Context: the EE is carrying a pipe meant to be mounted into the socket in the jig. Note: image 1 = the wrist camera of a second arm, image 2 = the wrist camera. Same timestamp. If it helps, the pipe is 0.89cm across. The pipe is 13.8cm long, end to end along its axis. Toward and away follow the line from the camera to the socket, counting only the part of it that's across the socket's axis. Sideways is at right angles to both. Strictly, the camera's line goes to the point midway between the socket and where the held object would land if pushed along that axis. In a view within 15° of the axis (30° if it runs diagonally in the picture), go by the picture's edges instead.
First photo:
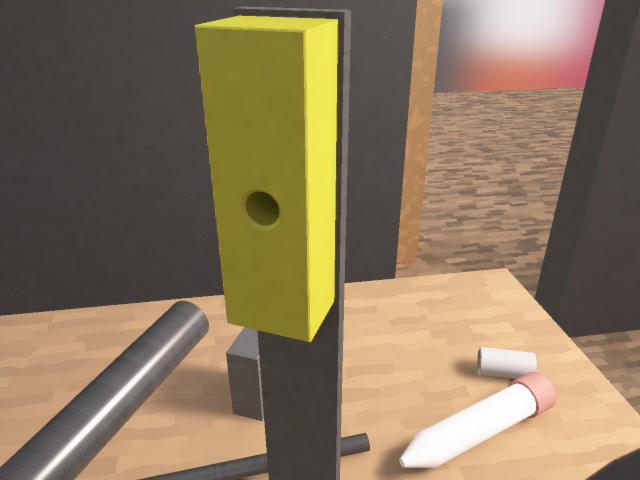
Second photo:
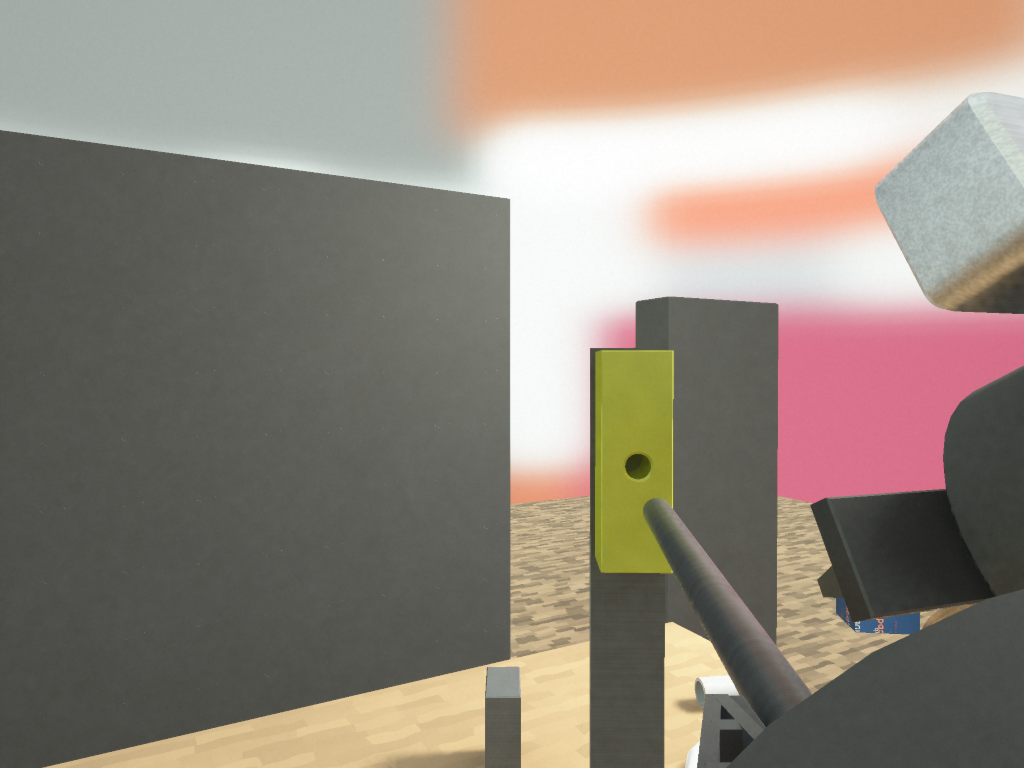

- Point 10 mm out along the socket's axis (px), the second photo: (643, 471)
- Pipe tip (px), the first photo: (190, 318)
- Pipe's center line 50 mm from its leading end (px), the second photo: (690, 563)
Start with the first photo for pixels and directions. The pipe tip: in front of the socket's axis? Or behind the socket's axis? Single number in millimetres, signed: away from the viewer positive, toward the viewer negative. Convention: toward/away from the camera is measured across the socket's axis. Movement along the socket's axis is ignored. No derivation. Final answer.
7
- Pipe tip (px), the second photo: (657, 511)
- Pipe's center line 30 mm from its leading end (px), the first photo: (79, 431)
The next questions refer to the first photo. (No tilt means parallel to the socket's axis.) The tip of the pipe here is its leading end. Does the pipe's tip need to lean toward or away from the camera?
It needs to lean away from the camera.
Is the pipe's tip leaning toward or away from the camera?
It's leaning toward the camera.
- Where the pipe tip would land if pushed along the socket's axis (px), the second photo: (638, 490)
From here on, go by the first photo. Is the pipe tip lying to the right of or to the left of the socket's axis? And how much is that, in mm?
Right, 6 mm
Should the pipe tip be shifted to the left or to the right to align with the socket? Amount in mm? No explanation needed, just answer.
Left, 6 mm
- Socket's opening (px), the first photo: (260, 210)
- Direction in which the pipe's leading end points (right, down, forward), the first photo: [0.37, -0.46, 0.80]
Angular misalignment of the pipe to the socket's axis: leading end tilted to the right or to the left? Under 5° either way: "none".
none
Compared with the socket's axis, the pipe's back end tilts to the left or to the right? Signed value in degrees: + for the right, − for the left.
-1
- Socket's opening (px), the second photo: (638, 466)
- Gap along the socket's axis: 34 mm
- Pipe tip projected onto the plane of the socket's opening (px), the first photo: (262, 241)
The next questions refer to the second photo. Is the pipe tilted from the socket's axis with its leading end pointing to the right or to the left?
Right
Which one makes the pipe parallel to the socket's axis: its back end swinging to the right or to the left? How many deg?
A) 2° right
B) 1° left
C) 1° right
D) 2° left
A
